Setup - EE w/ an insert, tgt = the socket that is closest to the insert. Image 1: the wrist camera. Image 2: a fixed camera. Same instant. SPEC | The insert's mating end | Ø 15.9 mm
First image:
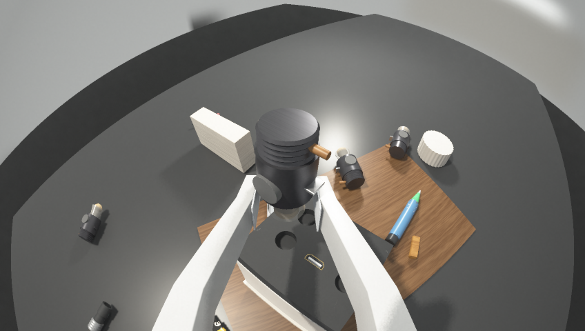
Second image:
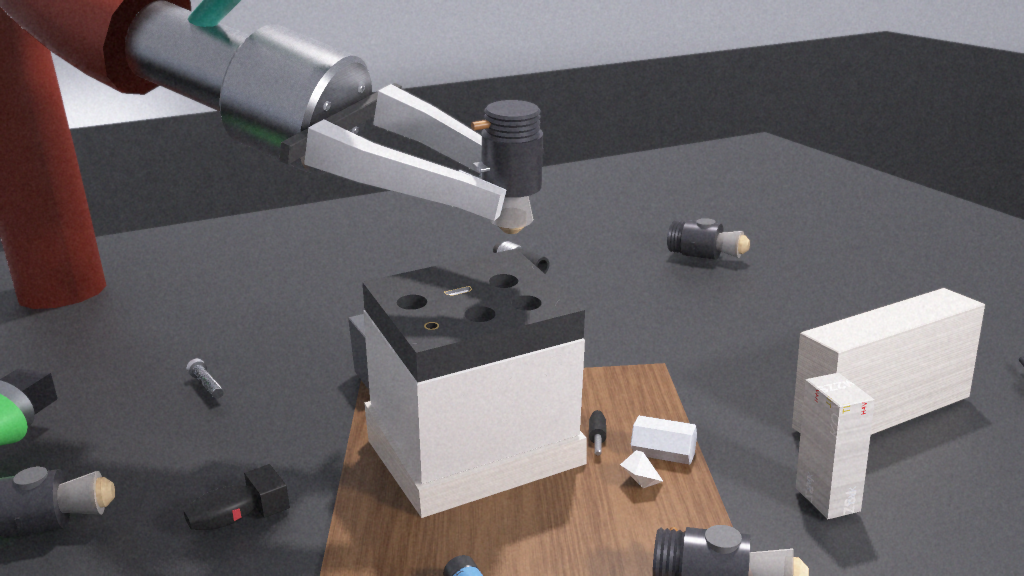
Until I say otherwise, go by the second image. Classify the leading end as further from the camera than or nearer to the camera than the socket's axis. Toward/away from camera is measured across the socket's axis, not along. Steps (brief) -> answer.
The second image: leading end at (511, 230), socket at (503, 280)
The first image: leading end at (286, 212), socket at (285, 240)
Let g be the gap along the axis, d the offset away from the second image's camera, and s the offset to the right in the second image
s ≈ 3.9 mm
In the second image it looks 26.8 mm out along the axis: 0.88 g + 0.48 d = 26.8
In the first image it looks 0.1 mm across the axis (right is positive): -0.91 d - 0.4 s = 0.1
Solving: g = 31.4 mm, d = -1.8 mm
So: Nearer

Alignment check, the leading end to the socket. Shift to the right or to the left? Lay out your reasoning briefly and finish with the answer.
Leading end at (511, 230), socket at (503, 280)
Gap along the axis ≈ 31.5 mm
Pushed straight in, it lands at (510, 282)
Its miss has a component of 7.1 px to the right
Scale that way ≈ 1.82 px/mm
Offset = 7.1 / 1.82 = 3.9 mm
So: Left
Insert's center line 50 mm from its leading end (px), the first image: (287, 153)
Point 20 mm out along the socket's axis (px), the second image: (503, 248)
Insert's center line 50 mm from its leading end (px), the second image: (512, 141)
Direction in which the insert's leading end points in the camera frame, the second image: [-0.01, 0.88, 0.48]
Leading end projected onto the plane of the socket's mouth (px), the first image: (286, 235)

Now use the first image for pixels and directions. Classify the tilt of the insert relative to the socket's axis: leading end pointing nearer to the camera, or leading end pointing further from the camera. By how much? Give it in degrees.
0°
